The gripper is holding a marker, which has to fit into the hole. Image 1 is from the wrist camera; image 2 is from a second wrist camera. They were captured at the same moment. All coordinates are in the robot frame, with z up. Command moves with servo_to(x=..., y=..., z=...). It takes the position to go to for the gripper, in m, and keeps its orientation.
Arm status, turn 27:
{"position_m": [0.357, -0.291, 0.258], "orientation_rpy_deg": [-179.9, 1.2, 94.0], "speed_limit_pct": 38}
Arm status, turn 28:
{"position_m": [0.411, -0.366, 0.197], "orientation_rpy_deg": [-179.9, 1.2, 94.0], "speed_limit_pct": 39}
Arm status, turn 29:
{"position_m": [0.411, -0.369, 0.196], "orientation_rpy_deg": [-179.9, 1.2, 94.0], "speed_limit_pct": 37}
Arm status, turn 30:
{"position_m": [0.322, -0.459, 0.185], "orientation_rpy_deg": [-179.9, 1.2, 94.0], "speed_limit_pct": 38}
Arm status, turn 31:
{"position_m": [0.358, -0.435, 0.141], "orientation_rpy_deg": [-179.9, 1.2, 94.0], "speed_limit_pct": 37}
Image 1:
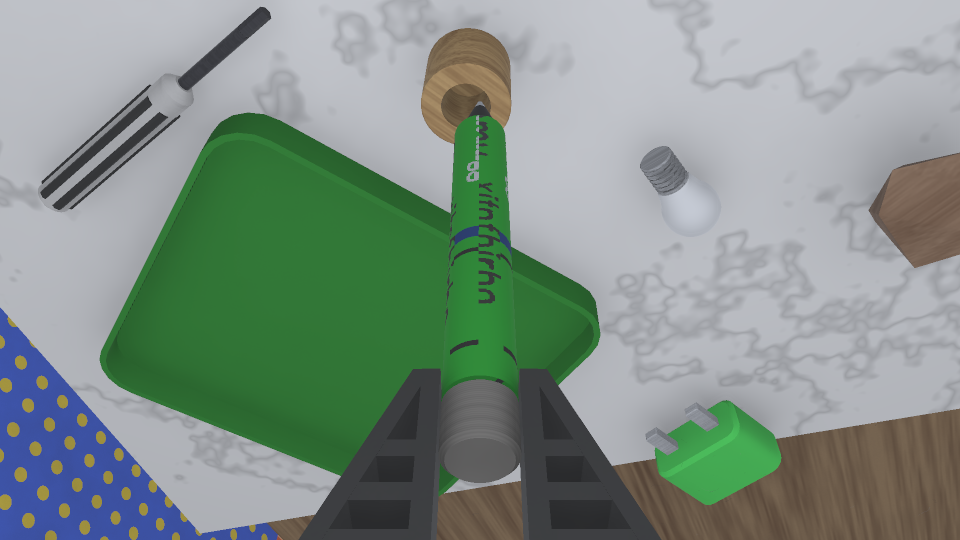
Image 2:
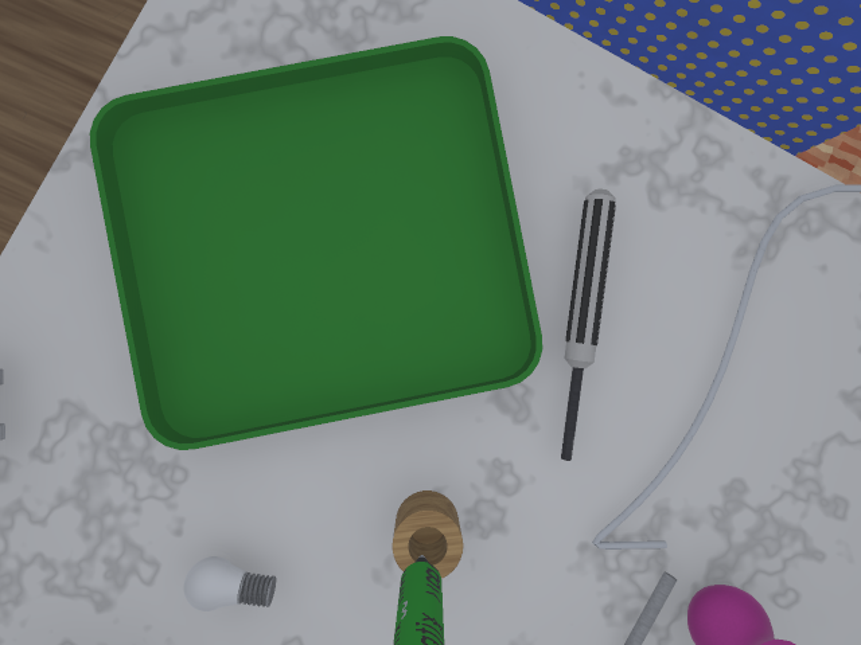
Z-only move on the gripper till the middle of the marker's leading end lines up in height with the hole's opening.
servo_to(x=0.358, y=-0.435, z=0.141)
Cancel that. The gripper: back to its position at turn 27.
servo_to(x=0.357, y=-0.291, z=0.258)
